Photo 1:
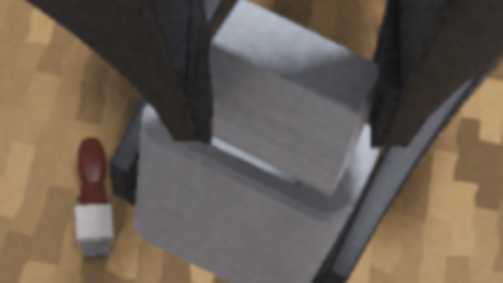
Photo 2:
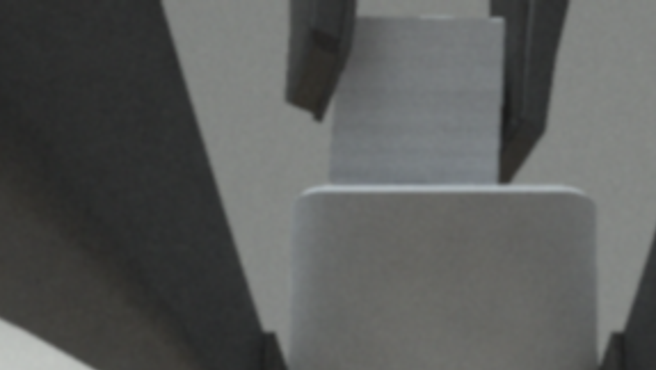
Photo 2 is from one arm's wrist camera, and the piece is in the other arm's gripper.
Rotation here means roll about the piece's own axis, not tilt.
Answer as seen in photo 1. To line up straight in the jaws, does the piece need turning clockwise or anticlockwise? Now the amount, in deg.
Anticlockwise, 25°
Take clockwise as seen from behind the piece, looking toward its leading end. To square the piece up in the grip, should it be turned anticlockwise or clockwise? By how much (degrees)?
Anticlockwise, 25°
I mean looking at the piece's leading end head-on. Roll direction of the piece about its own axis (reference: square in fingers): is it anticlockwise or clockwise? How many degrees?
Anticlockwise, 25°
